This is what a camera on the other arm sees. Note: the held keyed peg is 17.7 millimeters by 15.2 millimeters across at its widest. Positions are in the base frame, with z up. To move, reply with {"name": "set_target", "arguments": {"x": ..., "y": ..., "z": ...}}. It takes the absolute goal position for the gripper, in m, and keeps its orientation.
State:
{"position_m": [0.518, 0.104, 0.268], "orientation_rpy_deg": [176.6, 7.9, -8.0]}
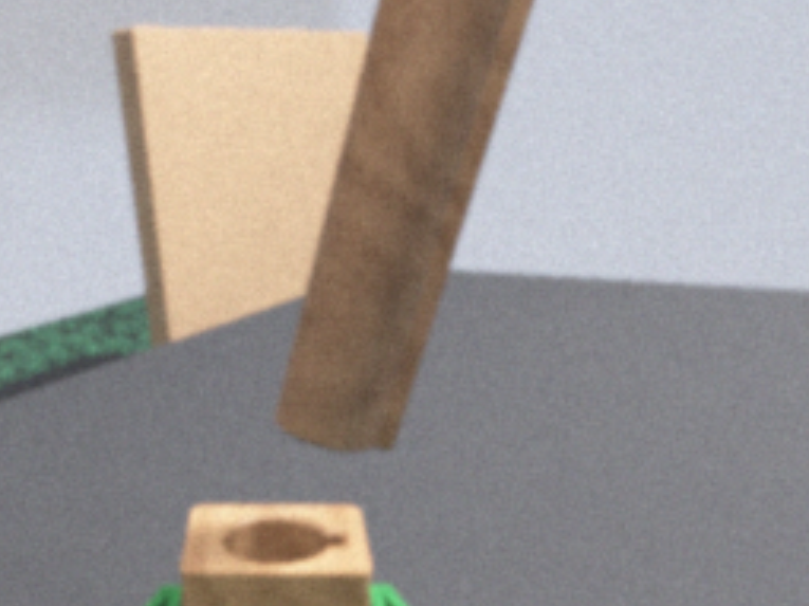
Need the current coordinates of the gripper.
[0.518, 0.104, 0.268]
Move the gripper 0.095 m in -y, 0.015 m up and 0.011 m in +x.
{"name": "set_target", "arguments": {"x": 0.529, "y": 0.009, "z": 0.283}}
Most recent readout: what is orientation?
[176.6, 7.9, -8.0]
